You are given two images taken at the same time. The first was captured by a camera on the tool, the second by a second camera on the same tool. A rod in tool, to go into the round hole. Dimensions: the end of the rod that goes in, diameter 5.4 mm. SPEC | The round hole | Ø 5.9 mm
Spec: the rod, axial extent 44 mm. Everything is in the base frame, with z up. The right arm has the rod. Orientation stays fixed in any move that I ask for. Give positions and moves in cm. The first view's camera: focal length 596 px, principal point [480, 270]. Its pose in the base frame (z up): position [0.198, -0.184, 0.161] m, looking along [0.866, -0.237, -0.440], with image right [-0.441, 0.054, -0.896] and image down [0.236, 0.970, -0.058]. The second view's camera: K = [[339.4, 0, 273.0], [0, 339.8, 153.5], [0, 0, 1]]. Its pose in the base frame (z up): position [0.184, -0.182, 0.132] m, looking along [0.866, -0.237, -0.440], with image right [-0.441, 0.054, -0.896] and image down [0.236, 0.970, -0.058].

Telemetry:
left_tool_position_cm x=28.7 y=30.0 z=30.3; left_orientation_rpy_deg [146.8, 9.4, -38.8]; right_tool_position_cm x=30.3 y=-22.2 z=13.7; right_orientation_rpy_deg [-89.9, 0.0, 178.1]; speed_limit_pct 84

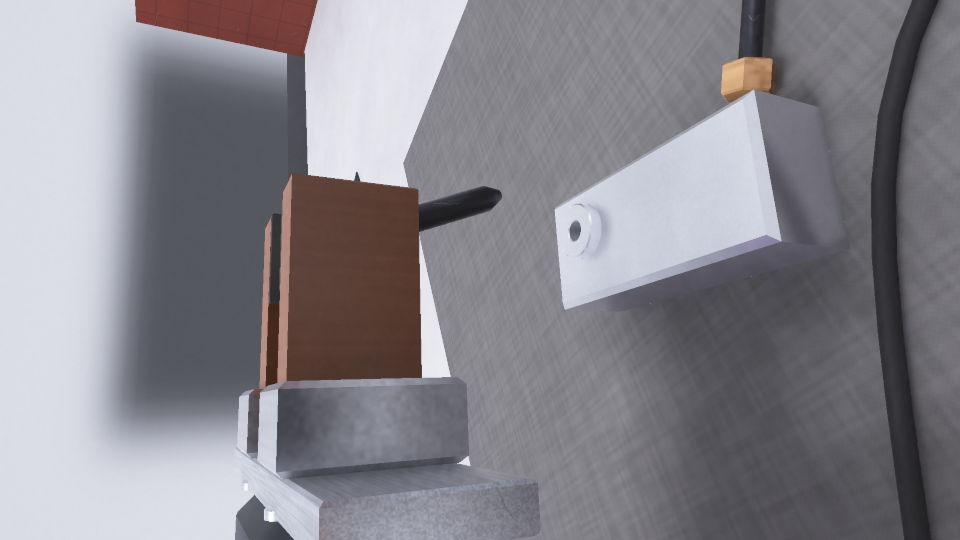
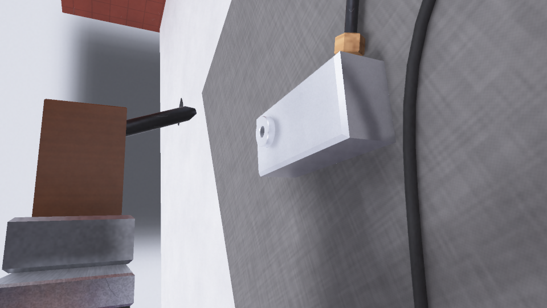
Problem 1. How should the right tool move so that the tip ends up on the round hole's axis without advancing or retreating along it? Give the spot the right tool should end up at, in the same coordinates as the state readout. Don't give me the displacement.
x=33.3 y=-22.7 z=13.7
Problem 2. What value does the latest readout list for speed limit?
84%
